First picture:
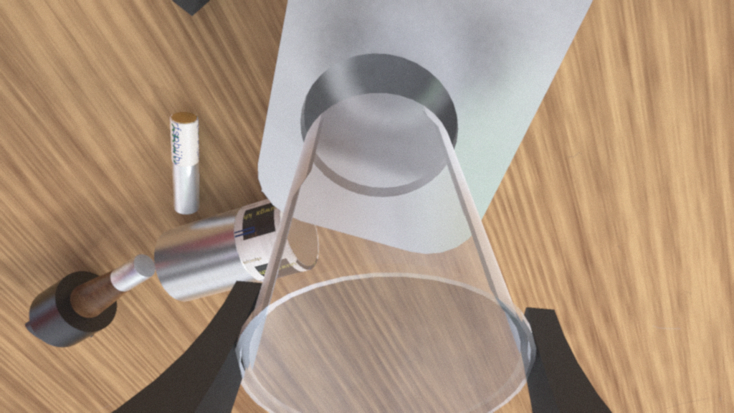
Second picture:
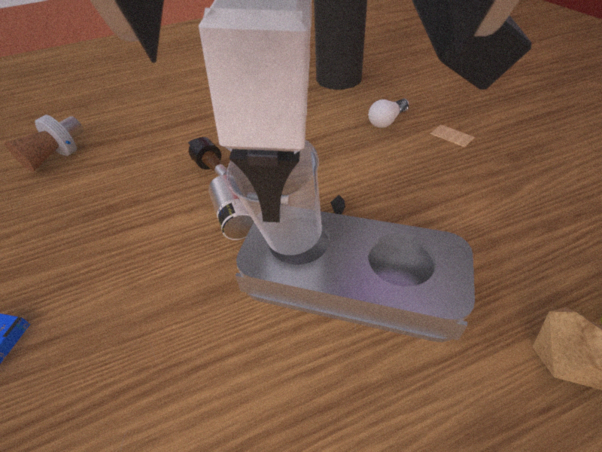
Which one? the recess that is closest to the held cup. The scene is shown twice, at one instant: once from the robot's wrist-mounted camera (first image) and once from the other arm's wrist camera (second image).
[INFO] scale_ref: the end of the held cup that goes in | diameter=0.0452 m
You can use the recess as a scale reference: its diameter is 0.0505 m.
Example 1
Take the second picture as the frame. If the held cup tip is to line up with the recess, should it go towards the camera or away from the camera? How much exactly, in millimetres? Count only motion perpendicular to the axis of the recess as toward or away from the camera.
0 mm
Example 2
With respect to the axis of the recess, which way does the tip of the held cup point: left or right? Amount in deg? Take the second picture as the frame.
7.3° right
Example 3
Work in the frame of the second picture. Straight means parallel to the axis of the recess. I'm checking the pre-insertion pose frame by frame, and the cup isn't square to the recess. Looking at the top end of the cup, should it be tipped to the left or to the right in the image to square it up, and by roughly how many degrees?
To the right, about 7.3°
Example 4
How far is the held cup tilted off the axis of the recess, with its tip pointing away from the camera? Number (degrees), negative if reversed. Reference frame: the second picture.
5.5
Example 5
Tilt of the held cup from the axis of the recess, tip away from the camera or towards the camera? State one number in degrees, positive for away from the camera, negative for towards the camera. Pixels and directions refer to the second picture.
5.5
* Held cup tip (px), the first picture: (376, 159)
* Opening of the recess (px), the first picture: (378, 131)
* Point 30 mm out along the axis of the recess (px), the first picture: (369, 180)
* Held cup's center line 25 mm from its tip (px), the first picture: (379, 214)
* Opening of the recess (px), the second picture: (298, 239)
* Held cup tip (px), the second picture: (293, 230)
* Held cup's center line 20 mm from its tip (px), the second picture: (288, 215)
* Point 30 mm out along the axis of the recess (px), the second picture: (296, 214)
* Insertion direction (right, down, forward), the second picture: [0.06, 0.67, 0.74]
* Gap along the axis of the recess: 12 mm
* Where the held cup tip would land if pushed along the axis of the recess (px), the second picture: (294, 240)
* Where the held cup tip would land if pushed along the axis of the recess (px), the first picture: (379, 140)
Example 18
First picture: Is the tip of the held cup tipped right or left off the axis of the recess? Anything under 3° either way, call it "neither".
Left
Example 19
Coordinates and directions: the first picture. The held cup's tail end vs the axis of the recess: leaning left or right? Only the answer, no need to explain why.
Right
